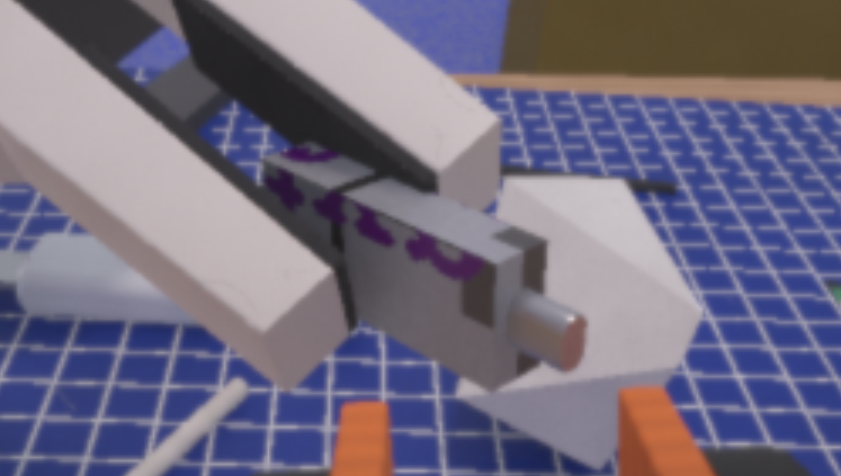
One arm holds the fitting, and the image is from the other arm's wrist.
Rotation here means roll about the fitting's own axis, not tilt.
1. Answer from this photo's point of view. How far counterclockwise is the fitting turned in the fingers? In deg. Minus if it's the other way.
-25.2
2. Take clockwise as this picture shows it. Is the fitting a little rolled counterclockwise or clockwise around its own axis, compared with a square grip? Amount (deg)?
Clockwise, 25.2°
